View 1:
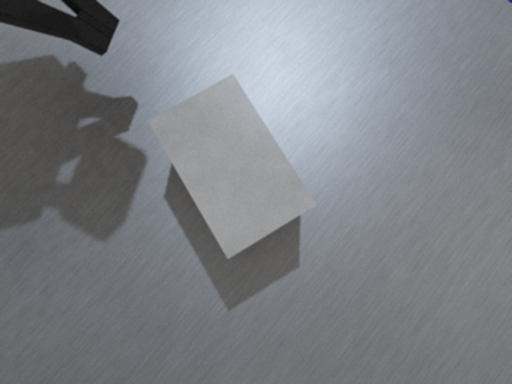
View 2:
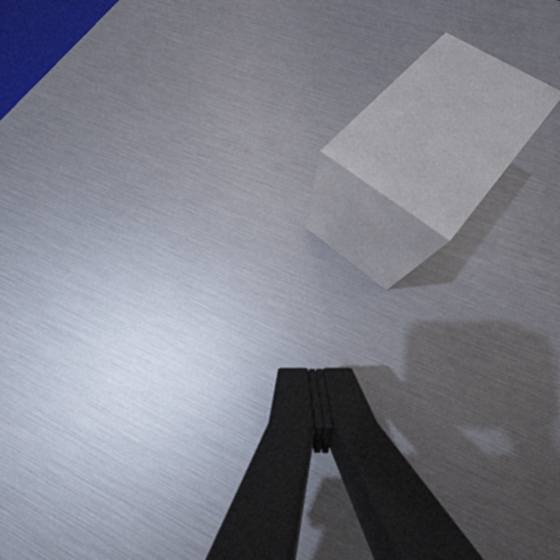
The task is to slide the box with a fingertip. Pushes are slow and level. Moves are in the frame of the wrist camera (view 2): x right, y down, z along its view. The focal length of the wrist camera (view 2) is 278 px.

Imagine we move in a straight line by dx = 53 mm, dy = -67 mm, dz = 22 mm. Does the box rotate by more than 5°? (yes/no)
yes
